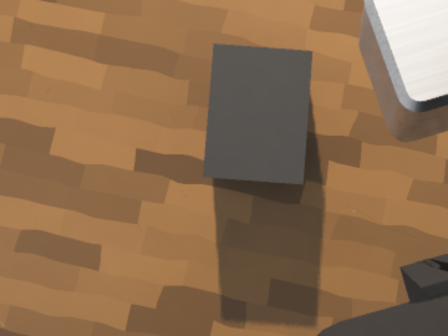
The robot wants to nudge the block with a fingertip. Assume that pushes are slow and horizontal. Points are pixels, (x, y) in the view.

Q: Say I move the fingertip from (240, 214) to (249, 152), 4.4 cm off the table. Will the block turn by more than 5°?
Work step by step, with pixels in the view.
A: In the view, it goes mostly up.
The center of mass is at (259, 117).
The push's line passes through the center of mass.
Pushing up, through the center of mass, slides it with almost no turn.
Answer: No
